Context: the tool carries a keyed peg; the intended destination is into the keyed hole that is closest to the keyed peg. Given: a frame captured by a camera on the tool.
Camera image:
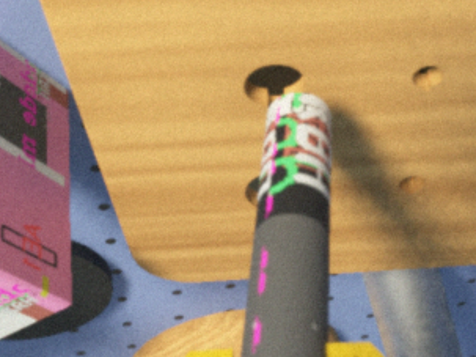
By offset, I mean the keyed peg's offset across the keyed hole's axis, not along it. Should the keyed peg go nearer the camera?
No
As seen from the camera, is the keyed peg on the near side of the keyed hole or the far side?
near
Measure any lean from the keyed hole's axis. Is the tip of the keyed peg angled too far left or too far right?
Too far right
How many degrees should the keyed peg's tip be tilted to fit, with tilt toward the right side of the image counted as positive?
-5°
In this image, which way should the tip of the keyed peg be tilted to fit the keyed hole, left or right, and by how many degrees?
Left, 5 degrees
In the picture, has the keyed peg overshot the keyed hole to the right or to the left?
It has overshot to the right.
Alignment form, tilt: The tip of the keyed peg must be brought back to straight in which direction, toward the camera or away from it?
The tip must be brought back 14° toward the camera.
